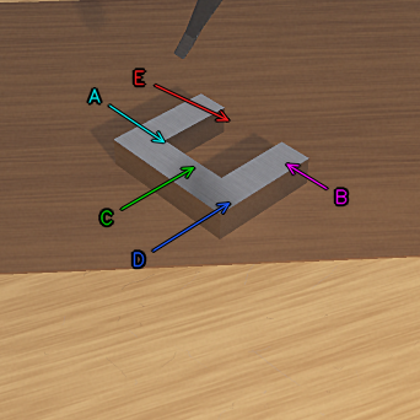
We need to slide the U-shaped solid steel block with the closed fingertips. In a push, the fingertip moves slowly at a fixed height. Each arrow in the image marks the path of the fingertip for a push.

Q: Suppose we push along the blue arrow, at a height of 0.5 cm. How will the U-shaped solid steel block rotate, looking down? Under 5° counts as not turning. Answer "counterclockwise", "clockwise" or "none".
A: counterclockwise
